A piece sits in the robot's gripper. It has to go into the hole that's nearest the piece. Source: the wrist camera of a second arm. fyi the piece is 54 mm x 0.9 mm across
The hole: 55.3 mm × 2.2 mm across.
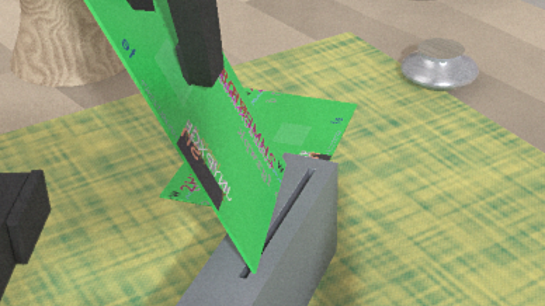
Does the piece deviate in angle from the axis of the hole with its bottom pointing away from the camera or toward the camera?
toward
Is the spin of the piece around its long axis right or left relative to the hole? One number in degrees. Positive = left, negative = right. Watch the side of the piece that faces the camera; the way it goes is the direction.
-13
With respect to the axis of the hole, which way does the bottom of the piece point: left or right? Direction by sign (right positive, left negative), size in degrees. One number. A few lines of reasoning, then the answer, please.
Bottom at (271, 214)
50 mm back along its center line: (188, 74)
If it were straight, that would be at (267, 64)
The difference has a component of 79.7 px left
At about 3.74 px/mm, that's 79.7 / 3.74 = 21.3 mm
Its top leans asin(21.3 / 50) = 25° that way, so its bottom points right
Answer: 25
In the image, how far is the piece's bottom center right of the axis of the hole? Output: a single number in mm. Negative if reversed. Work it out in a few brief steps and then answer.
Bottom at (271, 214), hole at (279, 218)
Gap along the axis ≈ 0.7 mm
Pushed straight in, it lands at (271, 216)
Its miss has a component of 8.5 px left
Scale that way ≈ 3.41 px/mm
Offset = 8.5 / 3.41 = 2.5 mm
Answer: -2.5
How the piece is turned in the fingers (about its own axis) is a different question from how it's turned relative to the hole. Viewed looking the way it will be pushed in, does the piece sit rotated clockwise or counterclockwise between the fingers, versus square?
counterclockwise
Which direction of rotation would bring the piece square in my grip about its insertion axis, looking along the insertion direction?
Clockwise
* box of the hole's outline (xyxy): [238, 168, 315, 278]
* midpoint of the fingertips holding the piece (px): (179, 73)
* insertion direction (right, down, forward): [-0.01, 0.86, 0.51]
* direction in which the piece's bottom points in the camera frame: [0.43, 0.81, 0.41]
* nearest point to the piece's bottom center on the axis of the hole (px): (279, 216)
